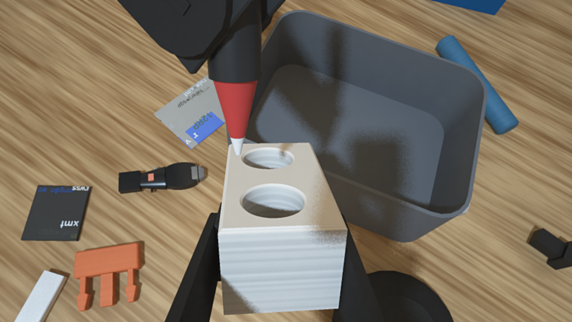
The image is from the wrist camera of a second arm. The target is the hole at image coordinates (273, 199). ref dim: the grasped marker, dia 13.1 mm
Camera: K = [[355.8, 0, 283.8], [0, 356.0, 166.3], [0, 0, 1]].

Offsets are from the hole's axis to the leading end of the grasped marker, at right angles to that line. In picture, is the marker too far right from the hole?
No
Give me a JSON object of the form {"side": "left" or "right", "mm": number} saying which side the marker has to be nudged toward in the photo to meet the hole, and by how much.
{"side": "right", "mm": 10.1}
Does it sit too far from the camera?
No.
